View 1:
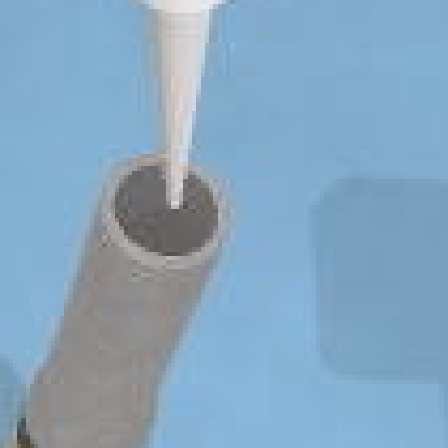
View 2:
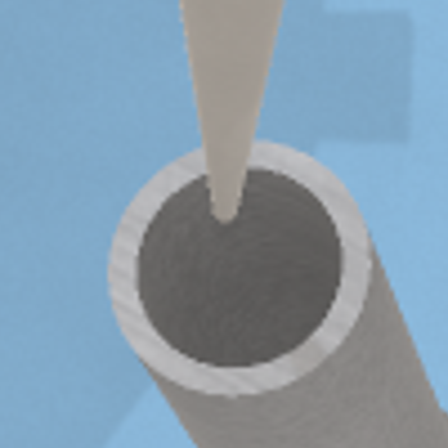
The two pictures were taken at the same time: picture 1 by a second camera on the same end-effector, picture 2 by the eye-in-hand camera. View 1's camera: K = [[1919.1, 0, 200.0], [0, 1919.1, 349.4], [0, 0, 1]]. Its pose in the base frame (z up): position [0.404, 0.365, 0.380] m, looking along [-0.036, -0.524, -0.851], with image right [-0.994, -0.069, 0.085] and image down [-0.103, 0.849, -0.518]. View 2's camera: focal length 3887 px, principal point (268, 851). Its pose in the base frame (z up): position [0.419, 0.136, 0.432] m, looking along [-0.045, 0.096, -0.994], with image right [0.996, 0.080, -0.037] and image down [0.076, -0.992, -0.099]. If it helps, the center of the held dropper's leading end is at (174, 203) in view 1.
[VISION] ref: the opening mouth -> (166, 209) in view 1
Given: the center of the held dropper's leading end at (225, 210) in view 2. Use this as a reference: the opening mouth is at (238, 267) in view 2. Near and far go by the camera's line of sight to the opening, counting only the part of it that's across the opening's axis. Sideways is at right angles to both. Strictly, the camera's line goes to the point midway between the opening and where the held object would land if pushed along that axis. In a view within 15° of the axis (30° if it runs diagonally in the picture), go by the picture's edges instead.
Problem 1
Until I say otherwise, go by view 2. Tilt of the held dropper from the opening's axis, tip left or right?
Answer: left
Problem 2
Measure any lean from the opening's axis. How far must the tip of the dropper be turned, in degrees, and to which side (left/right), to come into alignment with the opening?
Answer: 10 degrees, right
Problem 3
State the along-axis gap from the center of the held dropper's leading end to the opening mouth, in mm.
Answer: 5.7 mm
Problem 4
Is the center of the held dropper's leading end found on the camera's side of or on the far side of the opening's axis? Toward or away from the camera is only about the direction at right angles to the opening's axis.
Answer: far side
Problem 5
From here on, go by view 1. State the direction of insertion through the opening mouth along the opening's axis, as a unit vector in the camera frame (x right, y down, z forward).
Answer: [-0.21, 0.44, 0.87]
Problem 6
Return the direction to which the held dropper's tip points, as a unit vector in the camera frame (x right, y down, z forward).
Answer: [-0.03, 0.44, 0.90]
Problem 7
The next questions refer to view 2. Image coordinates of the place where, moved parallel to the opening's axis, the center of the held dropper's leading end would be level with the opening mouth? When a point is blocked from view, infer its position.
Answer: (238, 236)
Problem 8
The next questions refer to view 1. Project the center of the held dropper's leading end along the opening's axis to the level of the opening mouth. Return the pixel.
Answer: (166, 223)
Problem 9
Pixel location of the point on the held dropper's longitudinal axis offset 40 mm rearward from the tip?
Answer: (179, 36)
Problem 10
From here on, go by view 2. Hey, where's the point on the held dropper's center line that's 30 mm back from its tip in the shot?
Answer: (230, 42)
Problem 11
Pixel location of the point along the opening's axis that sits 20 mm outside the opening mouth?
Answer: (189, 171)
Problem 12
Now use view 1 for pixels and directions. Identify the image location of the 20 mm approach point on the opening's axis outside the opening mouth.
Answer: (194, 134)
